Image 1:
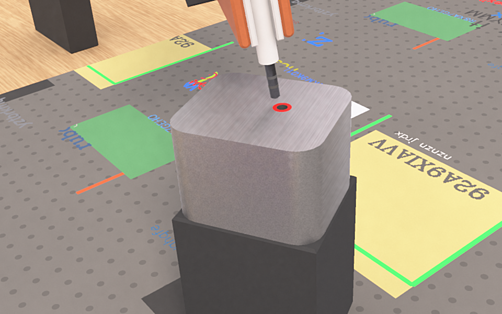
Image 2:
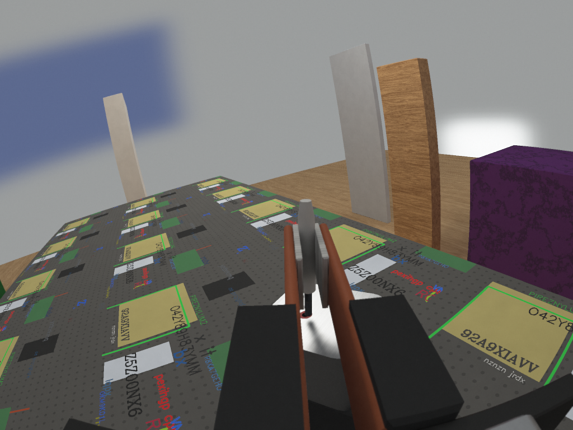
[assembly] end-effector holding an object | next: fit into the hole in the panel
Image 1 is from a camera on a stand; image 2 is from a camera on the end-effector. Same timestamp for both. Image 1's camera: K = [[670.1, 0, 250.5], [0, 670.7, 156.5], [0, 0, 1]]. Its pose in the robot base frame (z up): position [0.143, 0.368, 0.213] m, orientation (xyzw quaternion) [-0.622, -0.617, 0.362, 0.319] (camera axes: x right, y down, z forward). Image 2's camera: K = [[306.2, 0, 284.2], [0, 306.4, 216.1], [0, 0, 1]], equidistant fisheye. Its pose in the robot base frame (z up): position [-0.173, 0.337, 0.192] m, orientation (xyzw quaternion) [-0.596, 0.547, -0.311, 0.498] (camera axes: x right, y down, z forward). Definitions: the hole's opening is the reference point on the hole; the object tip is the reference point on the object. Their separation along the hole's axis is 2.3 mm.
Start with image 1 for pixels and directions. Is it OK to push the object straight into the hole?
No. Swing the object's top 7 degrees right, pivoting on its leading end. Shift the object 2 mm right and 3 mm toward the camera. Then push it straight in.
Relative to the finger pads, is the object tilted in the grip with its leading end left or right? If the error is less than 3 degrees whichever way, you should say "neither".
neither
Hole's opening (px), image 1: [282, 107]
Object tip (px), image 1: [275, 97]
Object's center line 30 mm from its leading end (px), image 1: [260, 15]
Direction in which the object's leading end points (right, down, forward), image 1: [0.18, 0.83, 0.53]
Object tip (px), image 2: [308, 314]
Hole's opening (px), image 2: [305, 314]
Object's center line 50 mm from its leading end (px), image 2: [305, 210]
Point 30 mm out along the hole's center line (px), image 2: [295, 259]
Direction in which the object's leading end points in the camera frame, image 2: [0.05, 0.94, 0.33]
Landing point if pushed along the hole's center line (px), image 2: [309, 318]
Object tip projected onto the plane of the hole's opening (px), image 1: [275, 103]
